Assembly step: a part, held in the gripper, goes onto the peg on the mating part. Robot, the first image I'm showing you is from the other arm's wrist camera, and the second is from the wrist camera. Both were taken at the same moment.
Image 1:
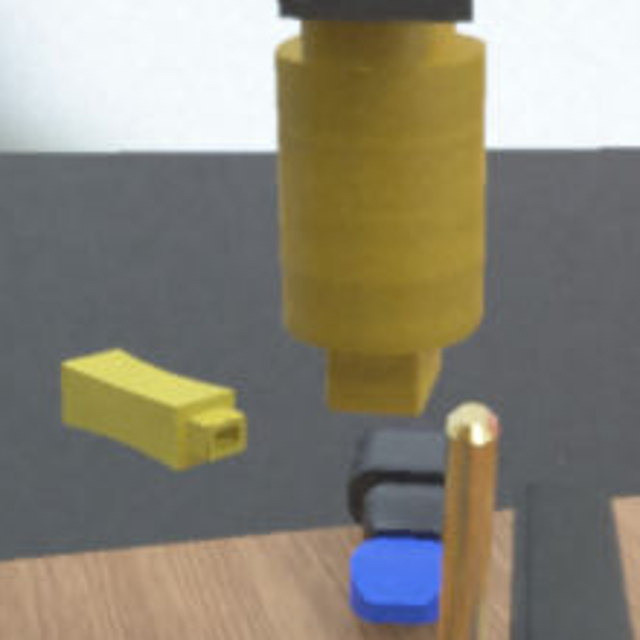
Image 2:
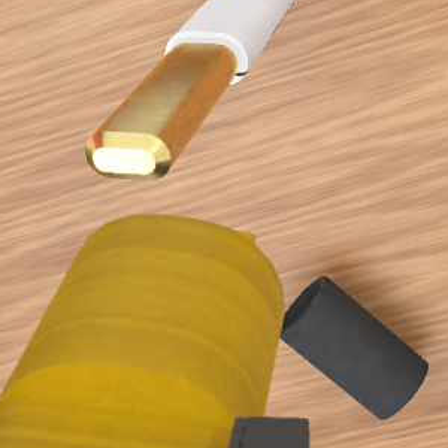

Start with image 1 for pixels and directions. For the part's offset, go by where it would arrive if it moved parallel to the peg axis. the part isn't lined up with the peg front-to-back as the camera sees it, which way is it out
forward, toward the camera

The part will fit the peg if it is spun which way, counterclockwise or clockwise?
counterclockwise

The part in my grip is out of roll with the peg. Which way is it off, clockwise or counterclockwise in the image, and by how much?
Clockwise, by 7.4°.

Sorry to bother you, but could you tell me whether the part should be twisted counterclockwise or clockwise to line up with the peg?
Counterclockwise

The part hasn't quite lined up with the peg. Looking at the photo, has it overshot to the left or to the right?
It has overshot to the left.

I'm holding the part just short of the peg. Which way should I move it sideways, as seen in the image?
Right.

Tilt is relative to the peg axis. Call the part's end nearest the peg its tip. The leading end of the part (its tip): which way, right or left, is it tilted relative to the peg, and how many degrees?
Right, 1.9°

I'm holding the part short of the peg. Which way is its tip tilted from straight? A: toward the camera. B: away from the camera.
B

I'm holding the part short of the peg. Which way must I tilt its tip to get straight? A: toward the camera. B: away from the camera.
A
